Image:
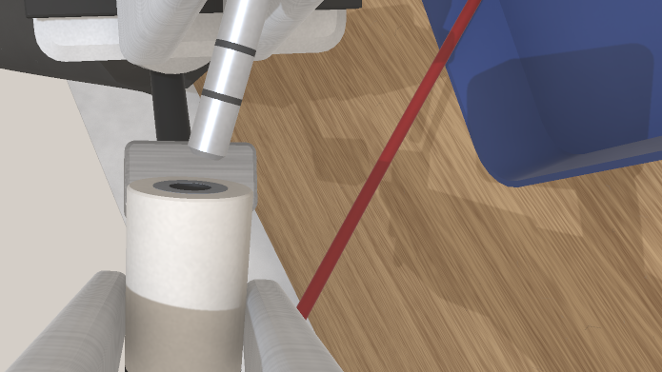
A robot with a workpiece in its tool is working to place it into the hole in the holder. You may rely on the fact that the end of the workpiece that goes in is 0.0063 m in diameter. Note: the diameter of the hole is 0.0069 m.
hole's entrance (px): (190, 186)
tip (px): (205, 156)
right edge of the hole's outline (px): (211, 187)
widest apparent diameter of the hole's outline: 43 px
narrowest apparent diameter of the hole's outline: 8 px
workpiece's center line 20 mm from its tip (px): (241, 28)
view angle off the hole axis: 80°
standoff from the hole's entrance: 5 mm
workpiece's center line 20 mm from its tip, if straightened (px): (211, 22)
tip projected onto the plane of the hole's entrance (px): (203, 186)

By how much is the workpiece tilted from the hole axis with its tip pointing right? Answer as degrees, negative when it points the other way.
-13

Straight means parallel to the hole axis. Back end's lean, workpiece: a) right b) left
a

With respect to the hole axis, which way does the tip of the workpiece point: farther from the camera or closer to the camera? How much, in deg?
closer, 2°

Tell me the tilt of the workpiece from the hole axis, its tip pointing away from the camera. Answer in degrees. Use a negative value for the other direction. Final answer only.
-2

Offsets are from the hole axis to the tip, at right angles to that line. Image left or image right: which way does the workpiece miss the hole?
Image right

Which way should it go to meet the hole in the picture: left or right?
Left
